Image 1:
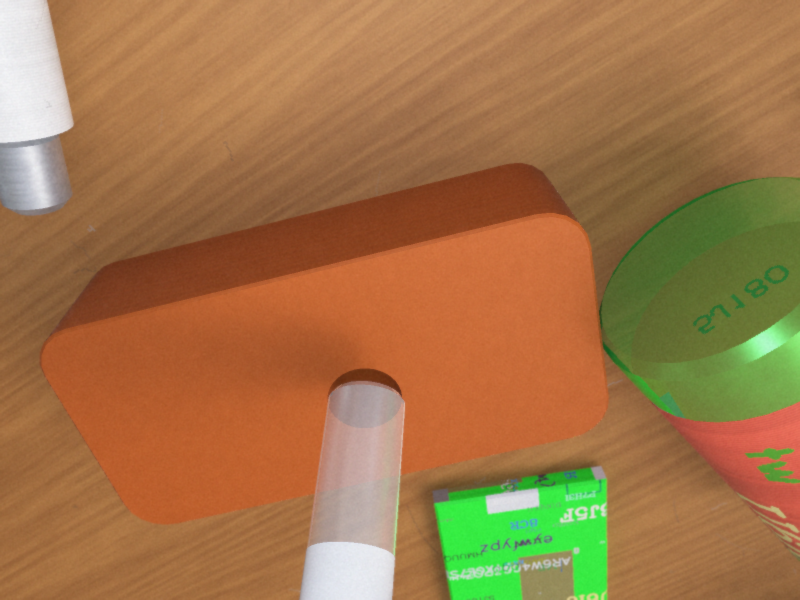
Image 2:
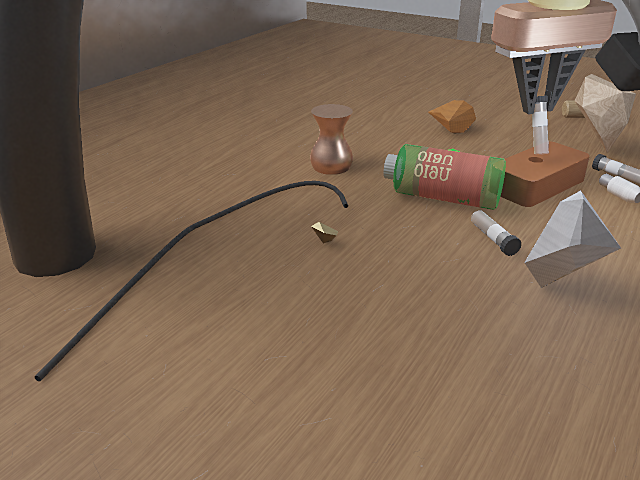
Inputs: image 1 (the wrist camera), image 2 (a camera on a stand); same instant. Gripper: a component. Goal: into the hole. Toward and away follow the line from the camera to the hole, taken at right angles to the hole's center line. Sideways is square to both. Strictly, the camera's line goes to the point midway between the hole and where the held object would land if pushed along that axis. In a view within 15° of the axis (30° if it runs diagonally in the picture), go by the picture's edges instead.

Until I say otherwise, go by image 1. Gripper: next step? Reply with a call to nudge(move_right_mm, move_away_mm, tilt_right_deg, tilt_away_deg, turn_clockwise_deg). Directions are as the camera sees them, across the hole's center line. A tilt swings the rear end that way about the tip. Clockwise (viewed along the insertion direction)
nudge(-0.4, 6.2, 6, -25, 0)
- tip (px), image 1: (367, 397)
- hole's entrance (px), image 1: (364, 399)
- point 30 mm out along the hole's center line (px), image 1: (365, 528)
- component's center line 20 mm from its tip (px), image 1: (354, 517)
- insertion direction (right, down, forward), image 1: [-0.05, -0.49, 0.87]
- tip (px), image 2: (541, 154)
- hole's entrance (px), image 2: (535, 159)
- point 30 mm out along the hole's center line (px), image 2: (541, 129)
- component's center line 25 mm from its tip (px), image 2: (540, 126)
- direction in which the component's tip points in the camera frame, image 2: [0.08, 0.99, 0.09]
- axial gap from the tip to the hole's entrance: 7.9 mm
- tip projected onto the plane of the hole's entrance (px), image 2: (539, 162)
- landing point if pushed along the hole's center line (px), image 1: (367, 370)
